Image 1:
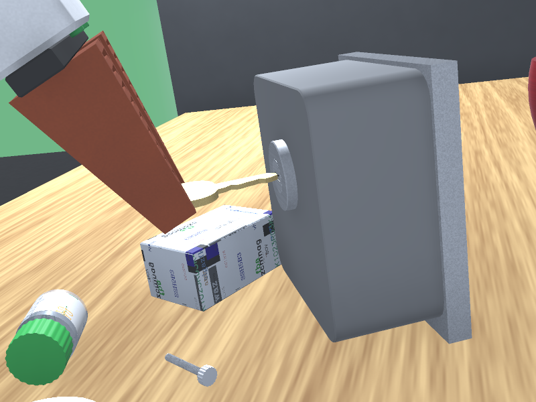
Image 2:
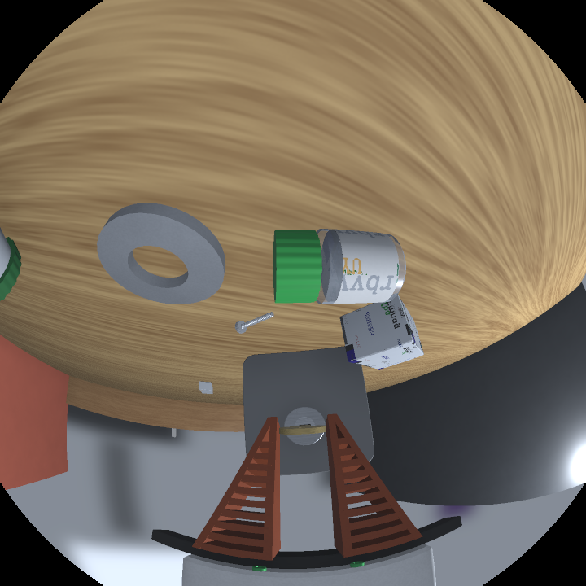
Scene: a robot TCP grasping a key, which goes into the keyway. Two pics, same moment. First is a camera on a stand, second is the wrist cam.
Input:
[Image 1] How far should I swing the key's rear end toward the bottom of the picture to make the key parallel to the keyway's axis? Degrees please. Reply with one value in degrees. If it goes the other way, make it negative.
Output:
-1
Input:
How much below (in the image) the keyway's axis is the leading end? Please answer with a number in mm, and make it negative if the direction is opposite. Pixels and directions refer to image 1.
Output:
0
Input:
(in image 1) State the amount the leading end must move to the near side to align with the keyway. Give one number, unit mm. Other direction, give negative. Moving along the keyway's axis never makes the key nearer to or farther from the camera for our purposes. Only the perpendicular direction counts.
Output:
0
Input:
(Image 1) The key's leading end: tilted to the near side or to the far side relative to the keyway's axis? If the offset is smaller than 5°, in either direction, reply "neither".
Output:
neither
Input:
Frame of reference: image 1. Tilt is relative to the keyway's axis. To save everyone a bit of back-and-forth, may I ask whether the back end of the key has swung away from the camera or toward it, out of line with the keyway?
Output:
Toward
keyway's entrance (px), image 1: [277, 176]
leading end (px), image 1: [276, 176]
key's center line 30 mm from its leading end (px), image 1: [202, 192]
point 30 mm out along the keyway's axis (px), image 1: [202, 190]
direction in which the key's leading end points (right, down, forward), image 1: [0.96, -0.21, 0.20]
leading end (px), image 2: [304, 426]
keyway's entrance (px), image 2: [304, 426]
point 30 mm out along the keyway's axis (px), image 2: [305, 429]
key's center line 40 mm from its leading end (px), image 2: [302, 430]
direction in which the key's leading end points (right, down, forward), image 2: [0.08, 0.53, 0.84]
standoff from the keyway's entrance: 0 mm
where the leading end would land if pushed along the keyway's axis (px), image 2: [304, 426]
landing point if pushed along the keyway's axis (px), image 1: [277, 176]
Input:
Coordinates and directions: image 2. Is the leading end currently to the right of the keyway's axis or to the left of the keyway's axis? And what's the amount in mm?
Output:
0 mm
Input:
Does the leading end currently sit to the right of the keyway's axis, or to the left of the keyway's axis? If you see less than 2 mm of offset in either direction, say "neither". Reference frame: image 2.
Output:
neither
